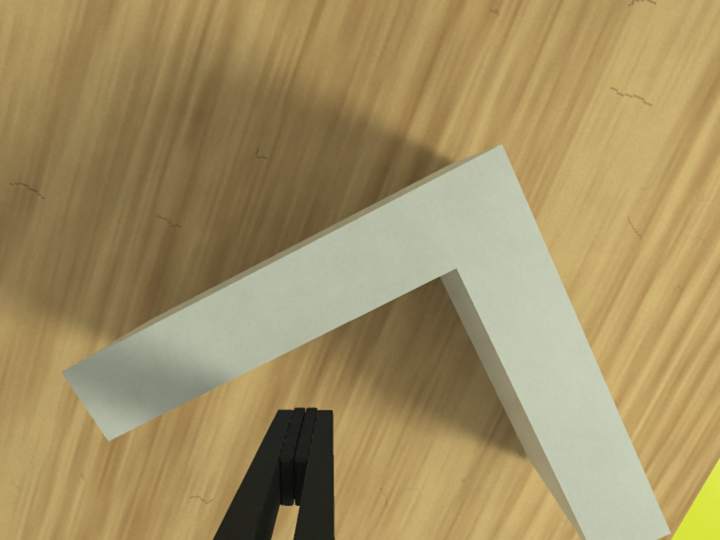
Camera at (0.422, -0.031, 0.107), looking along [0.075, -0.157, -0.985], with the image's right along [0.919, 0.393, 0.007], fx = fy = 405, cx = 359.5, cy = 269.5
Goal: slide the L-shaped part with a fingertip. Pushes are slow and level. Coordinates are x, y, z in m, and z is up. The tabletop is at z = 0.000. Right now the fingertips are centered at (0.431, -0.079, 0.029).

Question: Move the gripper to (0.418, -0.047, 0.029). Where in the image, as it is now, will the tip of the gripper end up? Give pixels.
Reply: (308, 263)

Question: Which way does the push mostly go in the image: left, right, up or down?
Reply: up

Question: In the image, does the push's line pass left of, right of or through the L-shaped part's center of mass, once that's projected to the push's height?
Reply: Left of it

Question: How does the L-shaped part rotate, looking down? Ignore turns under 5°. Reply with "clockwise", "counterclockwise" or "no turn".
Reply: clockwise
